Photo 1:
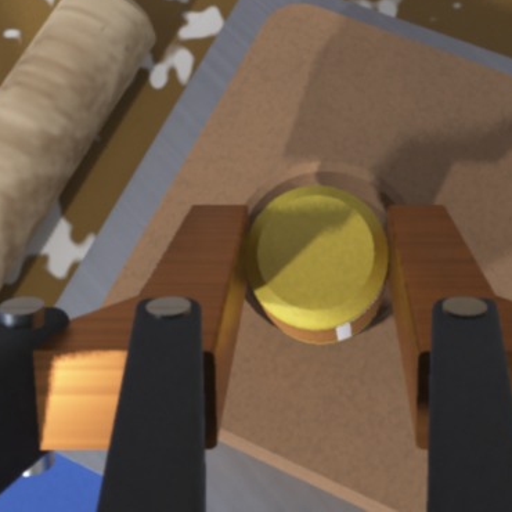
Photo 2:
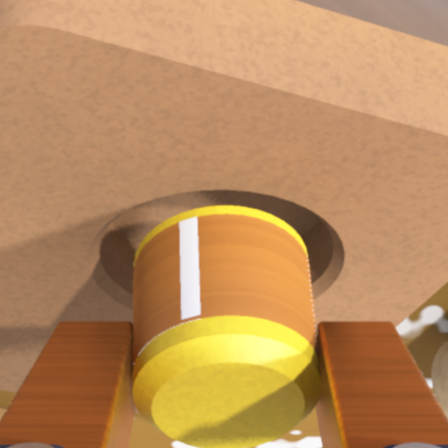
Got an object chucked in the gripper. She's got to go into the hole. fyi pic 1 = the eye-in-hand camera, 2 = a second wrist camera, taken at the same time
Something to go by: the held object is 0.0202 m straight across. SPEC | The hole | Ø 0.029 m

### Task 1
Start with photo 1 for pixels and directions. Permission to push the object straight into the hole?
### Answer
Not yet. Swing the object's back end 9.2 deg farther from the camera, pivoting on its leading end. Shift the object 7.0 mm farther from the camera. Then slide it straight in.

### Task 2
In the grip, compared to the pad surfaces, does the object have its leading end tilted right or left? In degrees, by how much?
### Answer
right, 2.4 deg
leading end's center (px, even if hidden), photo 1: (322, 280)
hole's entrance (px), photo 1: (325, 246)
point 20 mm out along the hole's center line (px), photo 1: (322, 195)
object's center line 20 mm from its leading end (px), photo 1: (316, 254)
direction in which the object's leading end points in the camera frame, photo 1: [0.04, 0.35, 0.94]
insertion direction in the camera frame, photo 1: [0.02, 0.49, 0.87]
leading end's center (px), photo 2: (220, 252)
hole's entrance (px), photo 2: (216, 262)
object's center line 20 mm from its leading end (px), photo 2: (227, 394)
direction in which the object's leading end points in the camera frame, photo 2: [-0.04, -0.72, 0.69]
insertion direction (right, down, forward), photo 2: [-0.02, -0.83, 0.56]
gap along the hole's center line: 2.9 mm
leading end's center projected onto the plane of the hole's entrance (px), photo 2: (220, 231)
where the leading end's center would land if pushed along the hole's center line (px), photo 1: (322, 286)

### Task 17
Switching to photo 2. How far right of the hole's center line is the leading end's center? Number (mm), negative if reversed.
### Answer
0.5
